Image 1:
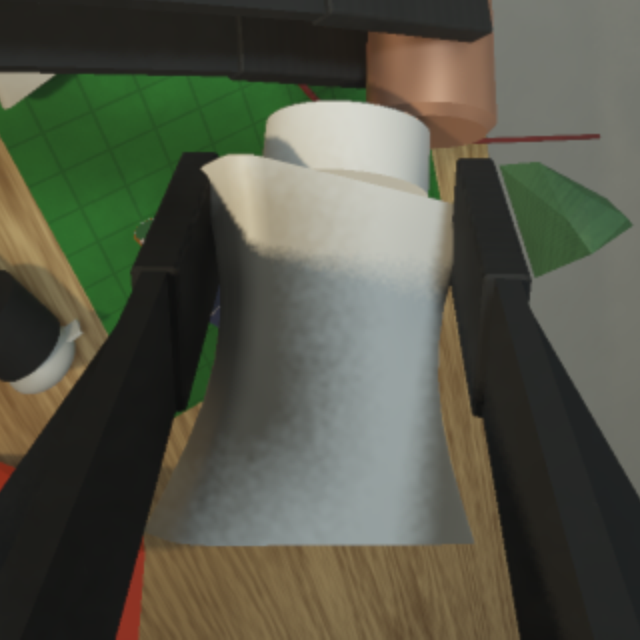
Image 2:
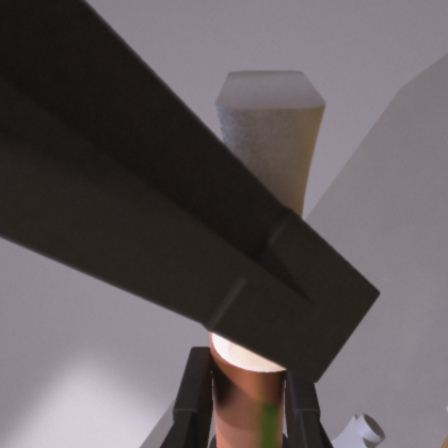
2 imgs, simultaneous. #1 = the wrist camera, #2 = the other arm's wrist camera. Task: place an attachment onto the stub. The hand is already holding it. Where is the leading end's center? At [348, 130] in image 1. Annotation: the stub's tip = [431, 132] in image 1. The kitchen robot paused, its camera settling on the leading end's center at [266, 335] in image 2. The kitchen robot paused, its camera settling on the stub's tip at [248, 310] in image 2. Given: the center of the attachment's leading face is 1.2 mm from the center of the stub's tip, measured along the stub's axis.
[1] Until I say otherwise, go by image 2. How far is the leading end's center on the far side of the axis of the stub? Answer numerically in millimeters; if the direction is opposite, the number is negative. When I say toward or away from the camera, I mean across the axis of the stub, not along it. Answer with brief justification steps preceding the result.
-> Image 2: leading end at [266, 335], stub at [248, 310]
Image 1: leading end at [348, 130], stub at [431, 132]
Let g be the gap along the axis, d the offset away from image 2's camera, and s the offset to the right in image 2
s ≈ 5.6 mm
In image 2 it looks -7.5 mm out along the axis: 0.85 g + 0.53 d - 0.01 s = -7.5
In image 1 it looks -15.8 mm across the axis (right is positive): 0.79 d - 0.62 s = -15.8
Solving: g = 1.0 mm, d = -15.6 mm
So: -15.6
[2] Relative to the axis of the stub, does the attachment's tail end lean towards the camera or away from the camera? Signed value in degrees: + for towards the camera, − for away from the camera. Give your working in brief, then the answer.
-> If it were straight, the attachment would be seen about 54° from end-on
It's seen about 52° from end-on
Its tail end leans 54 - 52 = 2° towards the camera, so its leading end points away from the camera
So: 2
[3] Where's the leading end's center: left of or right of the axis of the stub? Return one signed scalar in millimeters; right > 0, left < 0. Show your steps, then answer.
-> Leading end at [266, 335], stub at [248, 310]
Gap along the axis ≈ 1.2 mm
Pushed straight on, it lands at [266, 338]
Its miss has a component of 18.0 px right
Scale that way ≈ 3.23 px/mm
Offset = 18.0 / 3.23 = 5.6 mm
So: 5.6
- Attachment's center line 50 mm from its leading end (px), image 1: [326, 416]
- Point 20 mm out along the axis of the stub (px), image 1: [431, 235]
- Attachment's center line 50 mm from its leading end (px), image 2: [267, 165]
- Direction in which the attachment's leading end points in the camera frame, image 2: [0.01, 0.85, 0.53]
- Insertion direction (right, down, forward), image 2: [0.00, 0.87, 0.49]
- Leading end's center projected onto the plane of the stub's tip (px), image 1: [348, 124]
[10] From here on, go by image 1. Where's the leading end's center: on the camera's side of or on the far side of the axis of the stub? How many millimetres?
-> Camera's side, 4.5 mm
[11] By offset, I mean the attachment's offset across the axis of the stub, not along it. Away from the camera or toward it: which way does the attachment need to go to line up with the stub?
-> away
